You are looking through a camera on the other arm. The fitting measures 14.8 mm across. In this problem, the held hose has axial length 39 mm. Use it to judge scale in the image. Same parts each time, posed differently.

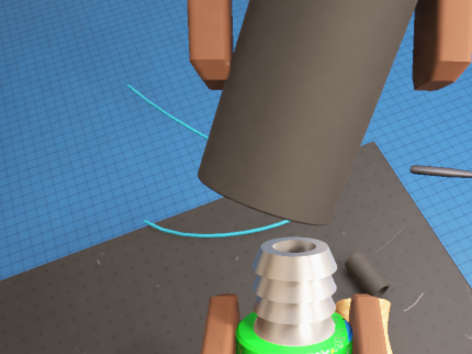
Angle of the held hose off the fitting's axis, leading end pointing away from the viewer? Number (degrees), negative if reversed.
-1
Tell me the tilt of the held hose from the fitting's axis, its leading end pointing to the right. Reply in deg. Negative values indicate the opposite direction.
-20
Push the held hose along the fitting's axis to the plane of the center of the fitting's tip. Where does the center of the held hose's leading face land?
(265, 271)

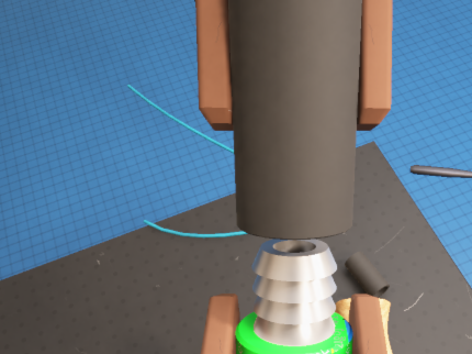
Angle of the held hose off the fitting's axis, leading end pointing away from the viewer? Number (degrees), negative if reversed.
0
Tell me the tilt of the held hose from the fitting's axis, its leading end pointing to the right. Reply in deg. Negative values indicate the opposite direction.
0
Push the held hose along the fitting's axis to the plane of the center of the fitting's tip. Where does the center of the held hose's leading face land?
(294, 246)

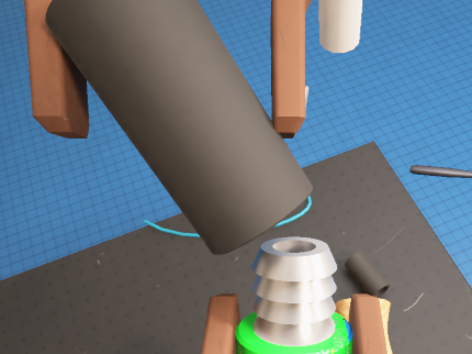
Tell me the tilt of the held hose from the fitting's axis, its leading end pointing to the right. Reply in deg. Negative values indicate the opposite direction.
33
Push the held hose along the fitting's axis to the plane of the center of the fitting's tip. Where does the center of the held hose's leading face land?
(263, 251)

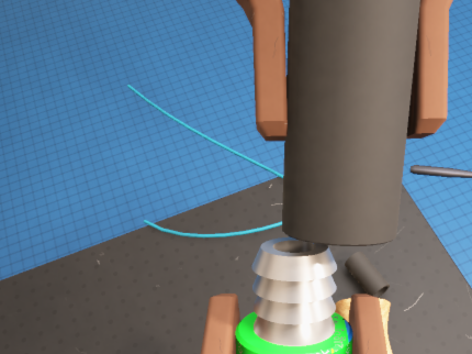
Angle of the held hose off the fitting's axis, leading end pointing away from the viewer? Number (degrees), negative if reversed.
-3
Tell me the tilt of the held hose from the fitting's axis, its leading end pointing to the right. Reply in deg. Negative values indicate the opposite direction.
-2
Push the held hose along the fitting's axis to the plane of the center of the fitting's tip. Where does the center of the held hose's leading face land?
(338, 245)

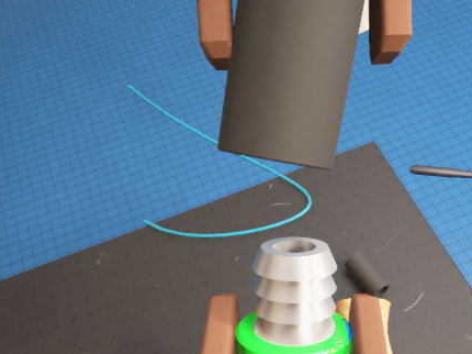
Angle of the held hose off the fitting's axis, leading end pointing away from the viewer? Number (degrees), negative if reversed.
-6
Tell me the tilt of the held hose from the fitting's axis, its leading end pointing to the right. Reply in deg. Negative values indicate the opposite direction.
-10
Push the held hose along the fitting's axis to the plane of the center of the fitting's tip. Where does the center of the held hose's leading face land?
(276, 241)

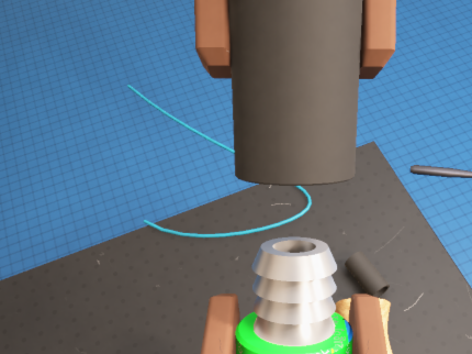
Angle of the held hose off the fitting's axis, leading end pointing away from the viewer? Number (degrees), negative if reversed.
0
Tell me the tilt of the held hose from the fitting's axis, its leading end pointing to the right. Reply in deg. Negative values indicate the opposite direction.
0
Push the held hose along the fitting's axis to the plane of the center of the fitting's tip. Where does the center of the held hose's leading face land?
(294, 246)
